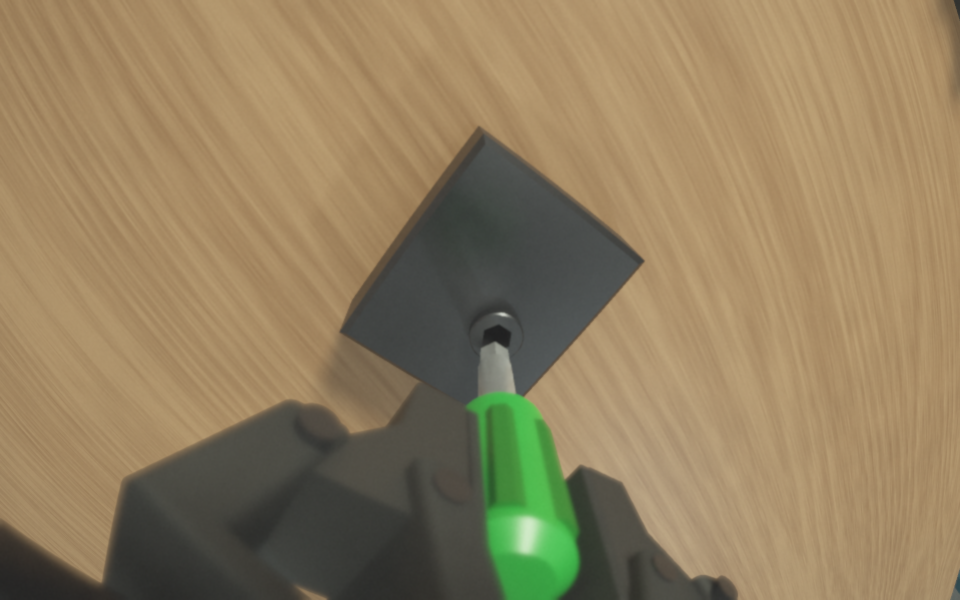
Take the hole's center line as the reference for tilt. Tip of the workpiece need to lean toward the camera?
Yes

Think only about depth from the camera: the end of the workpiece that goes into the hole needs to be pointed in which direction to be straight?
Toward the camera

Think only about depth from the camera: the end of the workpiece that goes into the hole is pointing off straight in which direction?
Away from the camera

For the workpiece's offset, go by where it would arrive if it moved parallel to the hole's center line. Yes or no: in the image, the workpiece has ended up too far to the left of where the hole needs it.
Yes

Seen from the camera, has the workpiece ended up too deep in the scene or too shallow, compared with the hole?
Too deep

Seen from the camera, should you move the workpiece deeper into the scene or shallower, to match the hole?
Shallower
